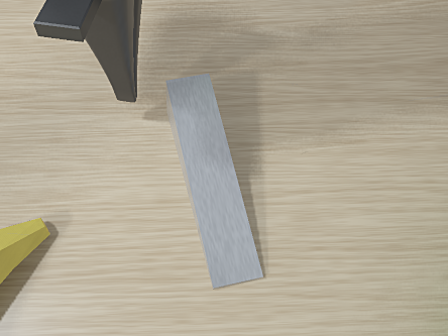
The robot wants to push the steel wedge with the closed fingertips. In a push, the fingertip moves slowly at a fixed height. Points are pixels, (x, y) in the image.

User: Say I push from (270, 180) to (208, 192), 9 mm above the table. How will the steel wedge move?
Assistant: It slides, and turns clockwise by about 20° (seen from above).
